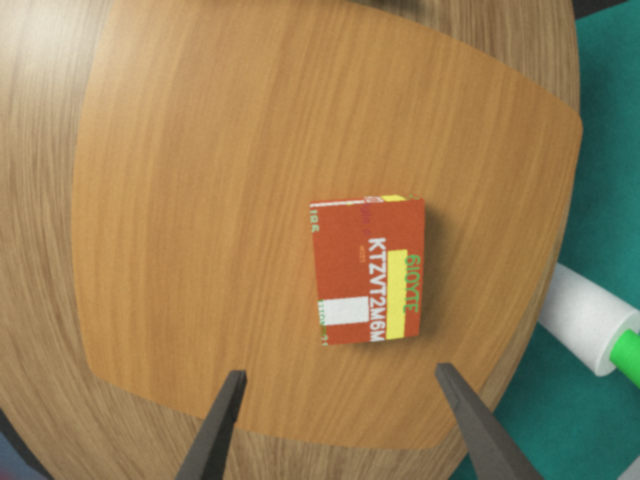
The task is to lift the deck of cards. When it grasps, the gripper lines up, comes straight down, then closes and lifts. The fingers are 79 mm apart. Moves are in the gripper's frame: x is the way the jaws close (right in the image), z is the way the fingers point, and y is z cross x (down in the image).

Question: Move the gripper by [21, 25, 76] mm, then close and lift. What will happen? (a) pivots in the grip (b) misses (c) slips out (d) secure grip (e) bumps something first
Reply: d

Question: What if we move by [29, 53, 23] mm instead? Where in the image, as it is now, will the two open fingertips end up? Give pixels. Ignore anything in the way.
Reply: [318, 414] and [449, 402]

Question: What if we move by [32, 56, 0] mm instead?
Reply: [324, 450] and [465, 433]

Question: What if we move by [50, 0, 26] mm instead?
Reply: [360, 338] and [500, 325]

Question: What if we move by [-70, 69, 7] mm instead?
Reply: [158, 435] and [283, 451]

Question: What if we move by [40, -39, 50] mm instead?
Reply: [338, 247] and [478, 244]

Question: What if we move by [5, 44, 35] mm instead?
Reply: [277, 391] and [410, 385]

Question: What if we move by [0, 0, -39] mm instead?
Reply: [225, 451] and [469, 437]

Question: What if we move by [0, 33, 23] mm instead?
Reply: [263, 391] and [410, 386]
